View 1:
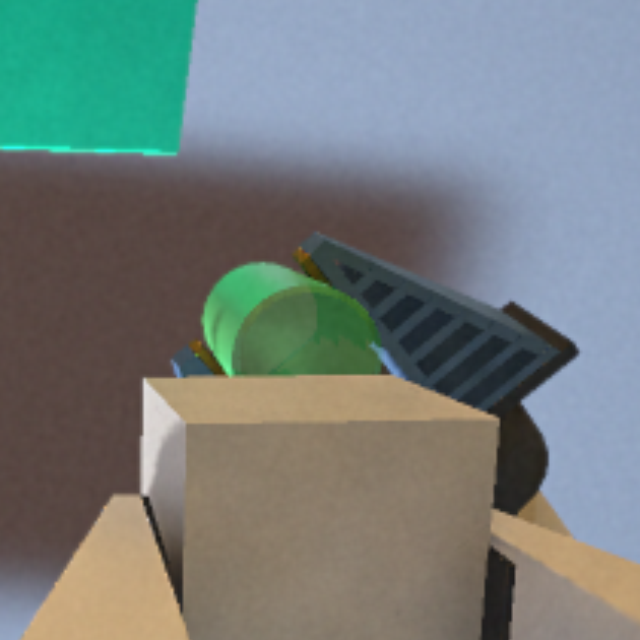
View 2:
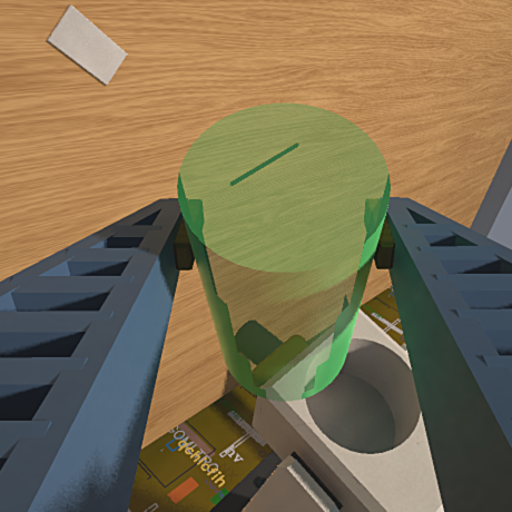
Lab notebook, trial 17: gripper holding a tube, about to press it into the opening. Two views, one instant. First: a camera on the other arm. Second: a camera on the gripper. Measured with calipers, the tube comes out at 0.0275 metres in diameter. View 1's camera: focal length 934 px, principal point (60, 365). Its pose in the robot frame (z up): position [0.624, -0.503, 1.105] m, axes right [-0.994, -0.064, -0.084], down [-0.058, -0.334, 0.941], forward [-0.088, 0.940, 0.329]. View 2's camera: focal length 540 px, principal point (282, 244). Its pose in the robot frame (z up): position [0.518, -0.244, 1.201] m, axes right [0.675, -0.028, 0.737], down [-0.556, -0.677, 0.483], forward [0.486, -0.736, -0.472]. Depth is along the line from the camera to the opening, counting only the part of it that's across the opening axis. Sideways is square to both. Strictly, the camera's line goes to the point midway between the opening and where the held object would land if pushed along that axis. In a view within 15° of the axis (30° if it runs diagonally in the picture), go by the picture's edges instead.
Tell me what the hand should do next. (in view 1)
Tilt the tube's tail end 8° left, pivoting on its tip. Move the tube 16 mm left and 17 mm toward the bottom of the picture. Then slide it straight in.
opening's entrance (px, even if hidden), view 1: (259, 493)
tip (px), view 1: (307, 359)
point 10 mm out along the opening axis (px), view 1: (242, 475)
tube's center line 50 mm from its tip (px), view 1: (264, 322)
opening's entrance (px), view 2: (363, 392)
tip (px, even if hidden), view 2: (284, 339)
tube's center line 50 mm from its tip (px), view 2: (283, 205)
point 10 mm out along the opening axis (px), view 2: (372, 377)
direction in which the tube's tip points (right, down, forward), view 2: [0.00, 0.52, 0.85]
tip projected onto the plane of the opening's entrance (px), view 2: (273, 384)
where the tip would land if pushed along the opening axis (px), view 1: (365, 387)

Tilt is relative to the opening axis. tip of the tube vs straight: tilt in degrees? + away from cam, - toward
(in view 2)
+7°

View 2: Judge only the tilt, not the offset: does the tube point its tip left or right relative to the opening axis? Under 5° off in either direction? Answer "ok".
ok

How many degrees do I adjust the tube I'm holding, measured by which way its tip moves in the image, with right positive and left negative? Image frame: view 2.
-4°

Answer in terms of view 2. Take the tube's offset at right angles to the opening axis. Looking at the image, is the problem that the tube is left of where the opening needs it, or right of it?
It's left of it.

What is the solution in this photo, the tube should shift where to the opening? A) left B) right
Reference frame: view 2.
B
